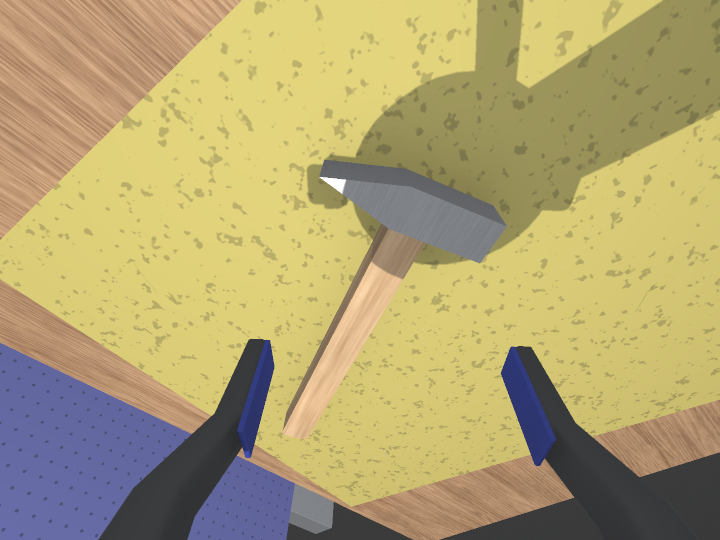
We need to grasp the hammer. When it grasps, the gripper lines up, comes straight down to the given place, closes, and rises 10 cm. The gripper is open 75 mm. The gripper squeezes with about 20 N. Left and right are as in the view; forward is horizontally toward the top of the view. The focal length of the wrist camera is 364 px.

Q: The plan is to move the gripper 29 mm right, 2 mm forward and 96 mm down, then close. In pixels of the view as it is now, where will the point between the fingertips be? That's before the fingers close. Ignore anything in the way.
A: [435, 216]

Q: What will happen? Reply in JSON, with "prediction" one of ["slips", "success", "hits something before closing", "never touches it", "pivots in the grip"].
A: {"prediction": "success"}

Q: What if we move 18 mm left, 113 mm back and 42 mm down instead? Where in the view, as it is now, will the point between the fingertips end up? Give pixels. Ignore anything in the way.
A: [347, 430]

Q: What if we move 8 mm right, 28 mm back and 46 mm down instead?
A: [398, 322]

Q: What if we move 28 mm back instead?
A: [385, 408]

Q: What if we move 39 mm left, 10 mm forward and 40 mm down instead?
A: [286, 260]

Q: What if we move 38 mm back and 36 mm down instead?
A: [381, 353]

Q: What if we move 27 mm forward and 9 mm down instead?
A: [391, 273]

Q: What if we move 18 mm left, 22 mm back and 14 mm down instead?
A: [338, 367]

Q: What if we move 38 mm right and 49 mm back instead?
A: [478, 441]
